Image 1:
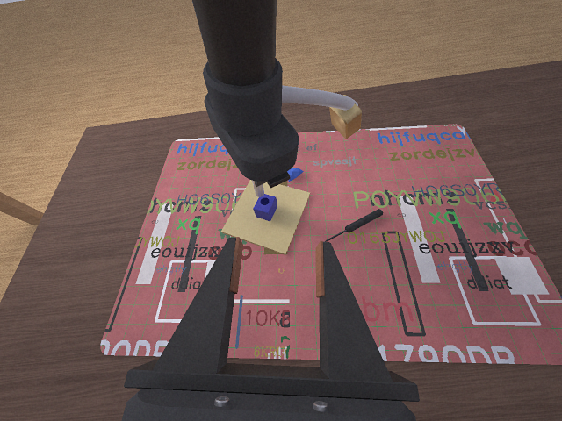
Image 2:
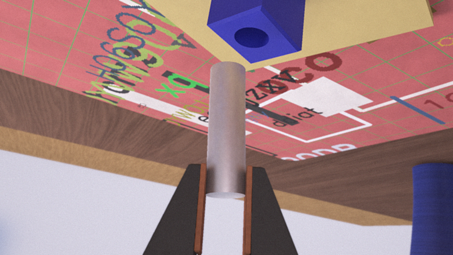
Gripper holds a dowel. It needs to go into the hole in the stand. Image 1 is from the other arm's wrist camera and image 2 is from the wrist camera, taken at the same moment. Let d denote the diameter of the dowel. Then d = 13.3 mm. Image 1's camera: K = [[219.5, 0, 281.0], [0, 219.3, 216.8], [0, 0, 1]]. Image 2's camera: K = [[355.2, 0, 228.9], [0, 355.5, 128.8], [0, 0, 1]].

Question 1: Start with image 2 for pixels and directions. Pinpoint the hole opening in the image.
(251, 38)
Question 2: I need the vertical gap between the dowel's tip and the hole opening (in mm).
14 mm
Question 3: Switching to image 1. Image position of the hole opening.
(264, 201)
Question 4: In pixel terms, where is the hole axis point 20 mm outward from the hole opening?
(262, 193)
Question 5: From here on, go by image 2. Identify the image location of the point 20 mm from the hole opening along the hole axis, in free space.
(245, 84)
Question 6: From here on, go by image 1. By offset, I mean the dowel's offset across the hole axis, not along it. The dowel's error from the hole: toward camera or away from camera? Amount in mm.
Away from camera, 6 mm.
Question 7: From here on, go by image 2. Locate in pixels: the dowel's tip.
(228, 70)
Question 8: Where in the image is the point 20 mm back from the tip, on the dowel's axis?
(227, 119)
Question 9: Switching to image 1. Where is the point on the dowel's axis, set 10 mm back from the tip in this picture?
(259, 189)
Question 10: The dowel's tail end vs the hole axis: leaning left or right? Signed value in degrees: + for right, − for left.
2
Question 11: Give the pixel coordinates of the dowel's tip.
(259, 193)
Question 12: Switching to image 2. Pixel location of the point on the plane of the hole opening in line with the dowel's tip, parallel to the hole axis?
(233, 38)
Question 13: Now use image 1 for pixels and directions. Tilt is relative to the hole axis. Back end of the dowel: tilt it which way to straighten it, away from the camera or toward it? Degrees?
Away from the camera, 6°
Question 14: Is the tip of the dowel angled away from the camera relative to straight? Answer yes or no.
yes
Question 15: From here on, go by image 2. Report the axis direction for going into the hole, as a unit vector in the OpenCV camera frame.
[0.13, -0.93, 0.33]
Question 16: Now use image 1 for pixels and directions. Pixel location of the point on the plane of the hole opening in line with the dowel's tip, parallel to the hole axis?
(261, 198)
